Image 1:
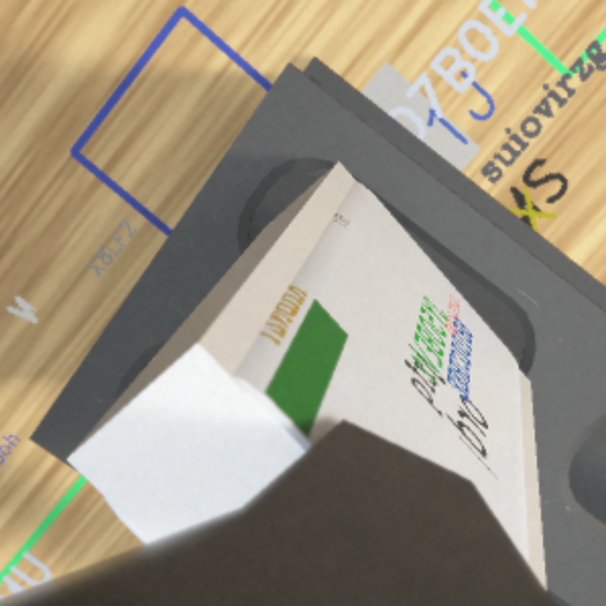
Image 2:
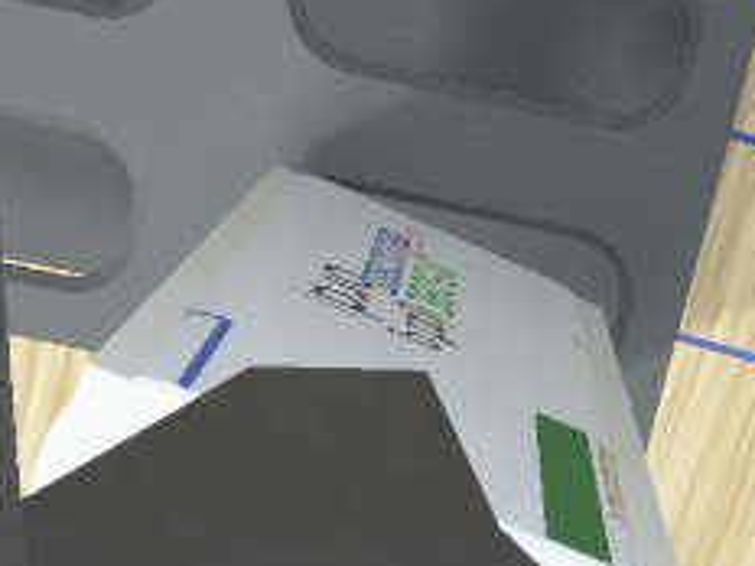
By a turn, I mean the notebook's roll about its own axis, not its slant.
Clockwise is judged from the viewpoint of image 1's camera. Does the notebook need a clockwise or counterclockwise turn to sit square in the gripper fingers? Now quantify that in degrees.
counterclockwise, 23°
